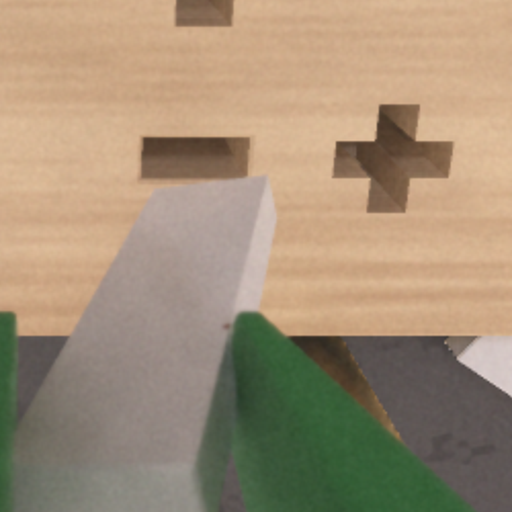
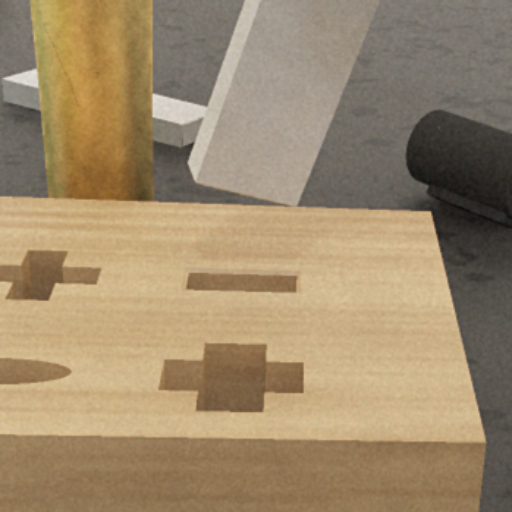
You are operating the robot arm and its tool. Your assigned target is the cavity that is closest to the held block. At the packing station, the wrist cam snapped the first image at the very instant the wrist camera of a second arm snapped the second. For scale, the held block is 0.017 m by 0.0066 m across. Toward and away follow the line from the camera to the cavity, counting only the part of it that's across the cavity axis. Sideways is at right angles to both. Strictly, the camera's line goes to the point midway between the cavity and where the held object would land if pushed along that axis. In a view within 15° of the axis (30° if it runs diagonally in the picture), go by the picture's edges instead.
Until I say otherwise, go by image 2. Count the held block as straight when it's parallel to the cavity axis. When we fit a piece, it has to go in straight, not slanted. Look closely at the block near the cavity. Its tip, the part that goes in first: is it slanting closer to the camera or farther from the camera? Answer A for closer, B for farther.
B
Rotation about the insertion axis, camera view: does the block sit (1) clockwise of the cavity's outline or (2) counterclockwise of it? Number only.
2
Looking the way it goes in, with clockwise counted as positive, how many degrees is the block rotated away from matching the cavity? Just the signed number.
-15
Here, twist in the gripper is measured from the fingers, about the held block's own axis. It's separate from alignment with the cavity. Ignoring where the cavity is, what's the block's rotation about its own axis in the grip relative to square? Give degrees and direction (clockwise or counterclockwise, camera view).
15° counterclockwise
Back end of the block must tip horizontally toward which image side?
Left
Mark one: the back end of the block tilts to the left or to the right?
right
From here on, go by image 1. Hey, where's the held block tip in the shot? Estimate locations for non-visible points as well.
[214, 202]
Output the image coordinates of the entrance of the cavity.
[195, 159]
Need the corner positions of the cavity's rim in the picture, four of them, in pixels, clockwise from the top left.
[142, 138], [251, 138], [247, 180], [141, 180]
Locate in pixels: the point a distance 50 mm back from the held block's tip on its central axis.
[141, 393]
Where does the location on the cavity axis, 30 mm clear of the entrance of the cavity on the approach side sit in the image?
[233, 245]
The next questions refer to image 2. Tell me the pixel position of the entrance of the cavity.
[242, 280]
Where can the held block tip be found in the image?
[241, 186]
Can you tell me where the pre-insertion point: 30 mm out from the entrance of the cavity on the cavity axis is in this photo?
[242, 101]
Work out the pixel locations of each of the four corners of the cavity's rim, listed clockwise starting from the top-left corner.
[188, 269], [296, 272], [296, 291], [185, 288]
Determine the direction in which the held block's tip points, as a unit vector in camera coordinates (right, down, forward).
[-0.39, 0.81, 0.45]
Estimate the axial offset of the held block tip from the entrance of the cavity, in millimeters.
16.1 mm
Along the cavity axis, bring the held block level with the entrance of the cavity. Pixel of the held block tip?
[241, 279]
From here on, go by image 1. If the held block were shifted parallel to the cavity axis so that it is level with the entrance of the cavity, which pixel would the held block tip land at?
[196, 160]
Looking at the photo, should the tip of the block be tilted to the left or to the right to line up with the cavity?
To the left.
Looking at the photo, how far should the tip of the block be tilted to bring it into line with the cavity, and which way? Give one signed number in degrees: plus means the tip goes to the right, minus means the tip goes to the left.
-16°
